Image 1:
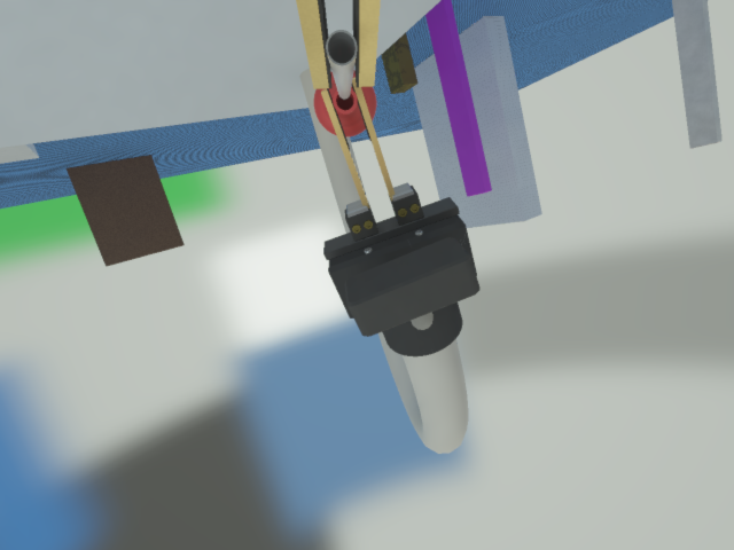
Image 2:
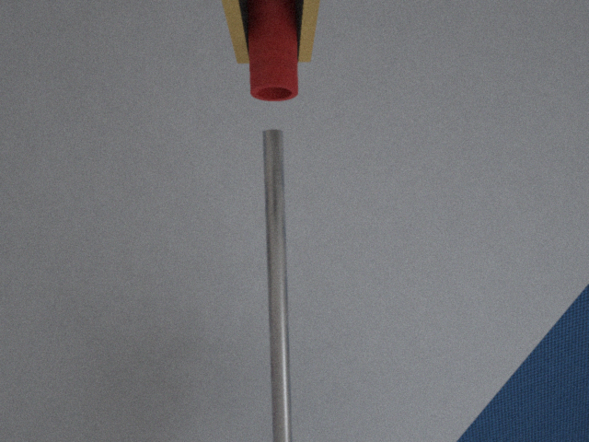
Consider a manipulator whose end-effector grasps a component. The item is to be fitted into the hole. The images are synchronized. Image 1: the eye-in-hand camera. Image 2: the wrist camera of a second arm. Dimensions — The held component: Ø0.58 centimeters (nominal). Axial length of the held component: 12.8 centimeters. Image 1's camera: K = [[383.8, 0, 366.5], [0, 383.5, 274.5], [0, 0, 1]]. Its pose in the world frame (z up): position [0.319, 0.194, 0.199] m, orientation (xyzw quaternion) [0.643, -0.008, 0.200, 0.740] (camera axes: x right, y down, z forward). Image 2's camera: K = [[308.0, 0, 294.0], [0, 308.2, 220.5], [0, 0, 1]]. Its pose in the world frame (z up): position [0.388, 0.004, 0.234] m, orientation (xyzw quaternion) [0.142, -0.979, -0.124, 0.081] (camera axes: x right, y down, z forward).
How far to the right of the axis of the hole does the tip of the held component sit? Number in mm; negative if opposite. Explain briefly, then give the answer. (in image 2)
Tip at (272, 131), hole at (274, 93)
Gap along the axis ≈ 9.4 mm
Pushed straight in, it lands at (271, 97)
Its miss has a component of 2.9 px to the left
Scale that way ≈ 3.66 px/mm
Offset = 2.9 / 3.66 = 0.8 mm
Answer: -0.8

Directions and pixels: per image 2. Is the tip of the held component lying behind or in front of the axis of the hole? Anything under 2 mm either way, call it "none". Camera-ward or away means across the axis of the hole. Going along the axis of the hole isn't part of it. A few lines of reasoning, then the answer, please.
Tip at (272, 131), hole at (274, 93)
Gap along the axis ≈ 9.4 mm
Pushed straight in, it lands at (271, 97)
Its miss has a component of 4.0 px away from the viewer
Scale that way ≈ 1.26 px/mm
Offset = 4.0 / 1.26 = 3.2 mm
Answer: Behind
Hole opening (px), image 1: (345, 100)
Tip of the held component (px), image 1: (344, 92)
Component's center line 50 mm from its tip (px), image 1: (343, 84)
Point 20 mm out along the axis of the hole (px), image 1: (345, 98)
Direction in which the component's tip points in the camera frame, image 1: [-0.05, -0.38, 0.93]
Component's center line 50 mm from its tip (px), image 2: (278, 306)
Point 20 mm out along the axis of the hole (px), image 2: (276, 168)
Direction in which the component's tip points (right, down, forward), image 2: [-0.03, -1.00, -0.06]
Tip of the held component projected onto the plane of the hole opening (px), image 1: (344, 93)
